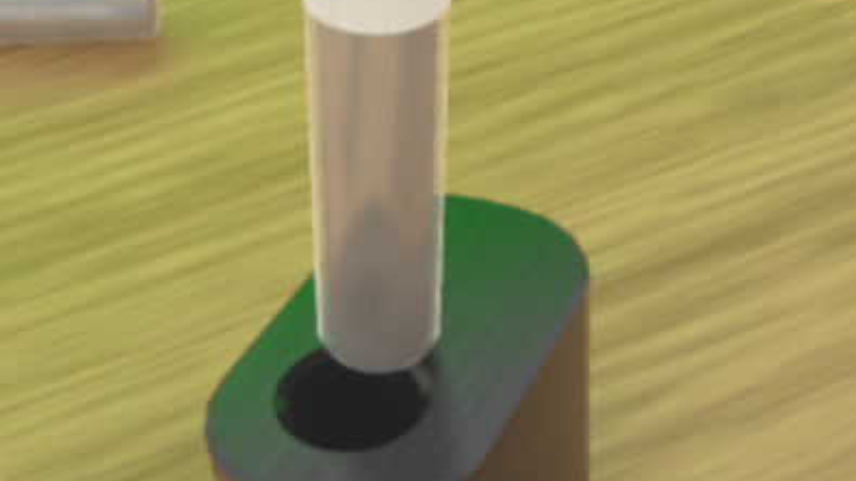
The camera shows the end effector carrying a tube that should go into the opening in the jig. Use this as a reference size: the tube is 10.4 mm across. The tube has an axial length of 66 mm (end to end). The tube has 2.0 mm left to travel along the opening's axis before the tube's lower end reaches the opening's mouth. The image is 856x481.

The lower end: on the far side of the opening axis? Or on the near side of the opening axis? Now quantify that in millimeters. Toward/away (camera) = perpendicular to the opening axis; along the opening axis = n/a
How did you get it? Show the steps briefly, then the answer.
Lower end at (378, 334), opening at (352, 394)
Gap along the axis ≈ 2.0 mm
Pushed straight in, it lands at (380, 351)
Its miss has a component of 39.2 px to the far side
Scale that way ≈ 8.05 px/mm
Offset = 39.2 / 8.05 = 4.9 mm
Answer: far side, 4.9 mm
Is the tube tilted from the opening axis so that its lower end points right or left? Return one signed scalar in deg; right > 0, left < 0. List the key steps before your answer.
Lower end at (378, 334)
30 mm back along its center line: (377, 31)
If it were straight, that would be at (343, 29)
The difference has a component of 33.1 px right
At about 13.74 px/mm, that's 33.1 / 13.74 = 2.4 mm
Its upper end leans asin(2.4 / 30) = 5° that way, so its lower end points left
Answer: -5
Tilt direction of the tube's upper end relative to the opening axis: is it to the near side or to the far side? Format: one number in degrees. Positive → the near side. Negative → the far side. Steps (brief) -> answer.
If it were straight, the tube would be seen about 48° from end-on
It's seen about 47° from end-on
Its upper end leans 48 - 47 = 1° to the near side, so its lower end points to the far side
Answer: 1
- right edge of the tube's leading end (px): (432, 330)
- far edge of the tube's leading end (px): (373, 298)
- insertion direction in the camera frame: [0.09, 0.78, 0.62]
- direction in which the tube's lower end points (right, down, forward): [0.01, 0.77, 0.64]
